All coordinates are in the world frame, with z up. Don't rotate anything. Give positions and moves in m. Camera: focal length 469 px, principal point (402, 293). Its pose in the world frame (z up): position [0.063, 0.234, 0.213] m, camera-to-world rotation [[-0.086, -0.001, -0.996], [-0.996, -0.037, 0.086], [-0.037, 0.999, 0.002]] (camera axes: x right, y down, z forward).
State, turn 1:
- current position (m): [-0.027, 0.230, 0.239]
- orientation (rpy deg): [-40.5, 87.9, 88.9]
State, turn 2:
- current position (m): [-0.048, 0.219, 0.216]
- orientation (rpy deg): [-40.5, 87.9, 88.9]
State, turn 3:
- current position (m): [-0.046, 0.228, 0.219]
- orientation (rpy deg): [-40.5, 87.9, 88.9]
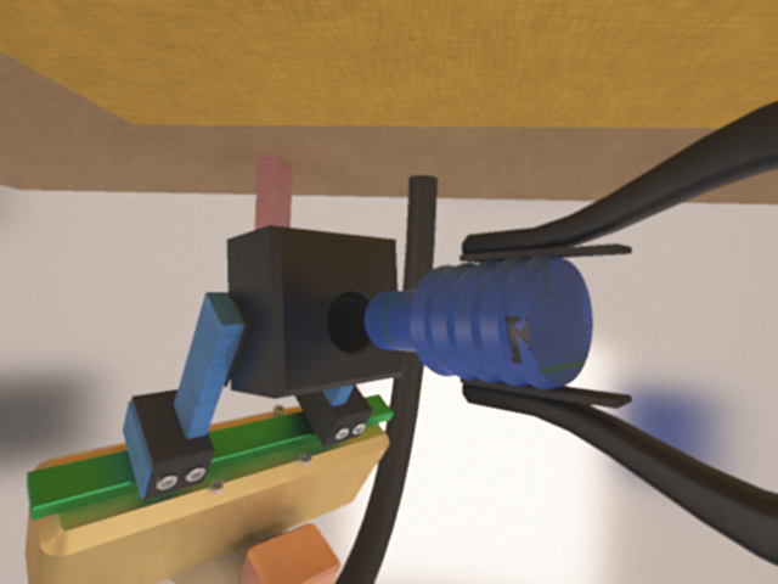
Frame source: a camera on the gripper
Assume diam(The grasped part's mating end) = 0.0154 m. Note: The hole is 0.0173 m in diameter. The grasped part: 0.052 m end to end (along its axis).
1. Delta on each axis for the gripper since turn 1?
[-0.019, -0.002, -0.020]
